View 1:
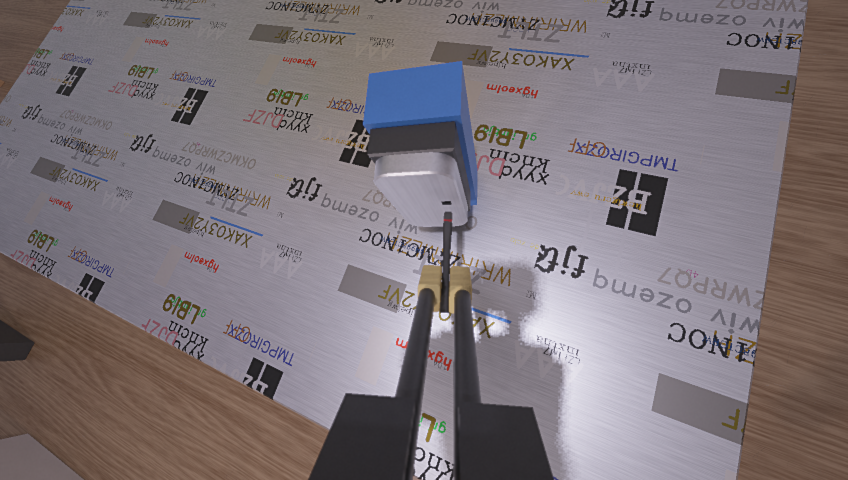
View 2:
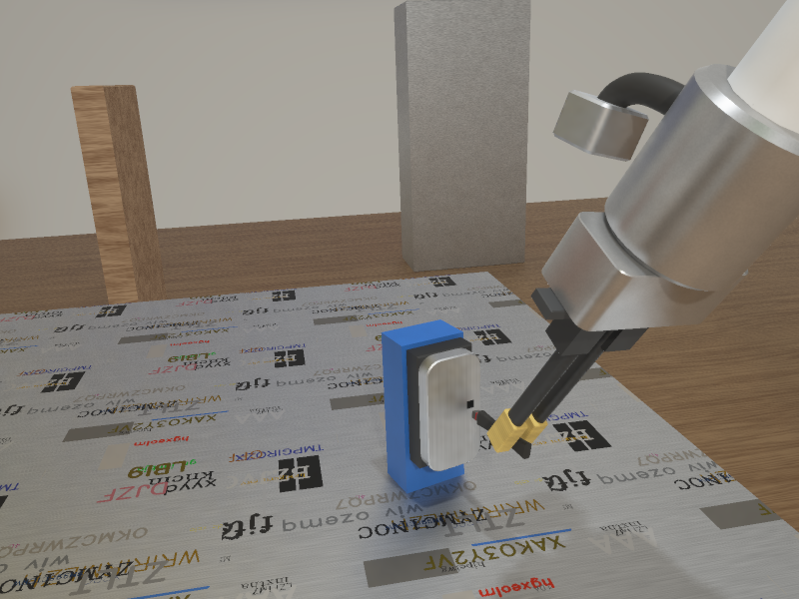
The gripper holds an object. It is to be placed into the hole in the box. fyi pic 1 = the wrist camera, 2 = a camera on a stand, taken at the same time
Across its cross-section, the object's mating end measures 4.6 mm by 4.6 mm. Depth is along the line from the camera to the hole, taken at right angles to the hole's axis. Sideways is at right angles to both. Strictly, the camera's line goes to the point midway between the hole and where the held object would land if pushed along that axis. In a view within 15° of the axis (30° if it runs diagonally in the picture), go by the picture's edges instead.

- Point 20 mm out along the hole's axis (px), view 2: [488, 417]
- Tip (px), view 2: [474, 412]
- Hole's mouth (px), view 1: [446, 203]
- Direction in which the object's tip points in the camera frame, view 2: [-0.46, -0.26, 0.85]
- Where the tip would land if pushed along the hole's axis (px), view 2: [470, 410]
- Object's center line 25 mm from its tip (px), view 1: [446, 258]
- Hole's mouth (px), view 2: [470, 404]
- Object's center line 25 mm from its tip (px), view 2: [497, 430]
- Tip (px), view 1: [448, 212]
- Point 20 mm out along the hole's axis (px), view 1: [445, 239]
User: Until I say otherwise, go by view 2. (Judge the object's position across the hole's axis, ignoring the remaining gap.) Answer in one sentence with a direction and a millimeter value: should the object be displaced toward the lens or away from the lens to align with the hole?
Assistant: It should be displaced 3.2 mm toward the lens.
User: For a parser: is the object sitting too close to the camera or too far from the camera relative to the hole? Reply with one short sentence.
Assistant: It is too far from the camera.
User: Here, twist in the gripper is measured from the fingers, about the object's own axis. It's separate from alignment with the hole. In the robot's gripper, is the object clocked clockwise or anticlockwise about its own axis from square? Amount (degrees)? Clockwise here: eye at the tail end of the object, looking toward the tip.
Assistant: Can't tell exactly from this view: somewhere between 7 degrees clockwise and 25 degrees anticlockwise. I'd look again from closer, or from another side.
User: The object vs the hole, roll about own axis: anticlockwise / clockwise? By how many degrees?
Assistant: Hard to tell from this view: somewhere between 37 degrees clockwise and 4 degrees clockwise. A closer look or another angle would help.
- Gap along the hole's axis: 3.8 mm
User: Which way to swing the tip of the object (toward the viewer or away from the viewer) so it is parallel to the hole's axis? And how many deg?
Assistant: 0 degrees
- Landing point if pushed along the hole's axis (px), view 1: [448, 206]
